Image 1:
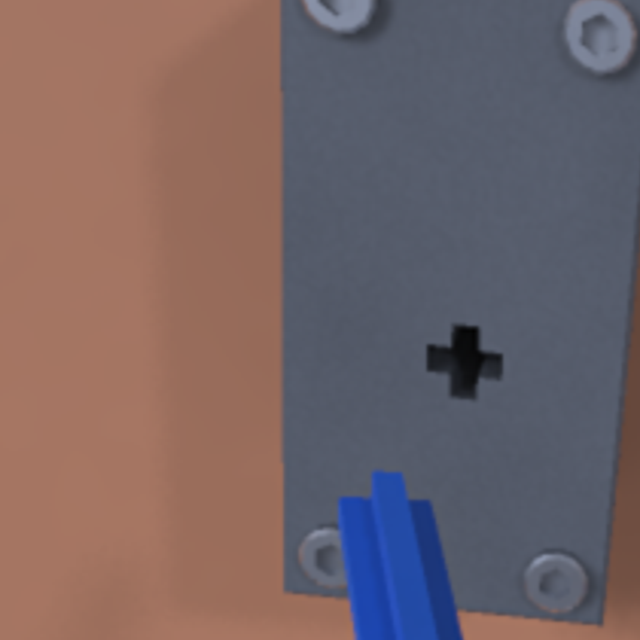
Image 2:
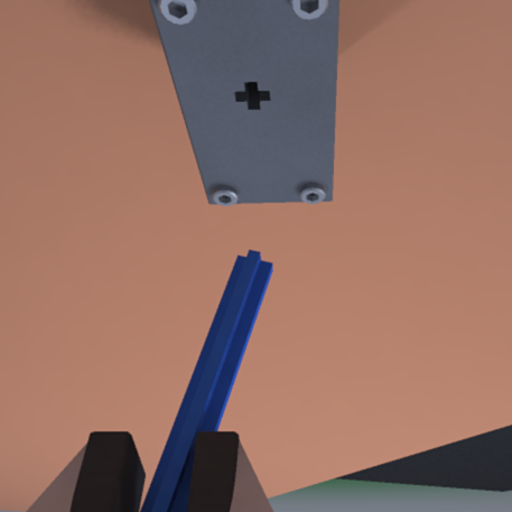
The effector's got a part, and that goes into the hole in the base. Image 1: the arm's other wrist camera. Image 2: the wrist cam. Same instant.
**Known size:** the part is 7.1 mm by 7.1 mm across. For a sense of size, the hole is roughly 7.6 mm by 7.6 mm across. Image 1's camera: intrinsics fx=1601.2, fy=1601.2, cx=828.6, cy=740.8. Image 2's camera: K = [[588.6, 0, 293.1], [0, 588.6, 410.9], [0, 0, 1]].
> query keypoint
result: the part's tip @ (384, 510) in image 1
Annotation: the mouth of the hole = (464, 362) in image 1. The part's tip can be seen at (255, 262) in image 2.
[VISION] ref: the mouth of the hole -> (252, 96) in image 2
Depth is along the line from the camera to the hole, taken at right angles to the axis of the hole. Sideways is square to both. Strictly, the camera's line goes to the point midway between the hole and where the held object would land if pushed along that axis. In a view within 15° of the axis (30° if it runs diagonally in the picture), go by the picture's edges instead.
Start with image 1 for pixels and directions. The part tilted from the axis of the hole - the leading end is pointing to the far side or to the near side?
near side
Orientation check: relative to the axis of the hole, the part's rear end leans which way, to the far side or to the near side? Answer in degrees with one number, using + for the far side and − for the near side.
4
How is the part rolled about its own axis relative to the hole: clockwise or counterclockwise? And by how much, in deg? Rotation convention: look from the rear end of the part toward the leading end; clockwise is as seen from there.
2° clockwise
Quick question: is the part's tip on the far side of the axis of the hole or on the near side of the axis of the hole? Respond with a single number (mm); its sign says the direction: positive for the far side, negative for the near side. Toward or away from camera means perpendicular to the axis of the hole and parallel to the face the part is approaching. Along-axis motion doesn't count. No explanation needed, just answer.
1.7
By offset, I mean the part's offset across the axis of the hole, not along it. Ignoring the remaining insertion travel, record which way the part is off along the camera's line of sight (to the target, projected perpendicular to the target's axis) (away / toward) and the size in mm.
Away, 1.7 mm
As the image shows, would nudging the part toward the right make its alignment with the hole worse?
No
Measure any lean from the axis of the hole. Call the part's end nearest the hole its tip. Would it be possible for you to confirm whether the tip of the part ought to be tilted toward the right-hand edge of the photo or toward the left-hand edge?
It ought to be tilted toward the right-hand edge.
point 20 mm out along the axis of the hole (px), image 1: (439, 420)
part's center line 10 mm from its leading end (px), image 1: (397, 578)
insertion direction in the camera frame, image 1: [-0.08, -0.47, 0.88]
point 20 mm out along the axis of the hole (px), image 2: (250, 175)
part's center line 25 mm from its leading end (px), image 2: (216, 371)
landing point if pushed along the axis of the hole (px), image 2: (259, 91)
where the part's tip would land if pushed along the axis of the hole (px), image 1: (448, 372)
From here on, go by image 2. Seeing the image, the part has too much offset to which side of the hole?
The right
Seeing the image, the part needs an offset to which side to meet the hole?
The left
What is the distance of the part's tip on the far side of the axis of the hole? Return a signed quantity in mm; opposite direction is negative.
-1.4
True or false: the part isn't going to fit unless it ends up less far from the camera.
False
